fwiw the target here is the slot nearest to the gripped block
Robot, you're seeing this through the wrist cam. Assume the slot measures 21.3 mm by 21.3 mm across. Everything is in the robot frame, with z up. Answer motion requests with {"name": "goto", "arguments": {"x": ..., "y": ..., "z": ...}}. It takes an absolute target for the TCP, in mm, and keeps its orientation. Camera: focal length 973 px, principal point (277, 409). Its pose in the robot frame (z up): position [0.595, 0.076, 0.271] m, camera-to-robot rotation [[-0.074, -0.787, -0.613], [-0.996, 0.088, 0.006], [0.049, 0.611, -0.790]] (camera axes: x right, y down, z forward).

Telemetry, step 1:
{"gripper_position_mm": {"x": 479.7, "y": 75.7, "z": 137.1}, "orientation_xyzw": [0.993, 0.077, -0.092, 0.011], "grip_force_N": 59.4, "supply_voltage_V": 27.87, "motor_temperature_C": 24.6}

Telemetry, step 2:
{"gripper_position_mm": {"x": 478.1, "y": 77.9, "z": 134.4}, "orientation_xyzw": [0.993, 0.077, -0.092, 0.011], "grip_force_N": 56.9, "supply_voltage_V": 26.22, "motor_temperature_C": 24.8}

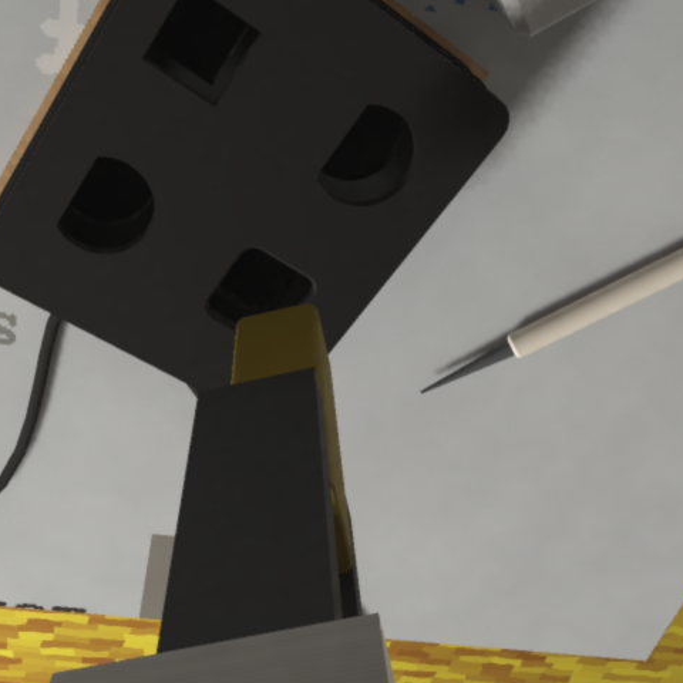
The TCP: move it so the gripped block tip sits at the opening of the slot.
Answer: {"name": "goto", "arguments": {"x": 475.3, "y": 82.5, "z": 107.6}}
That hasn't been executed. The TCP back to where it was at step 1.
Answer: {"name": "goto", "arguments": {"x": 479.7, "y": 75.7, "z": 137.1}}
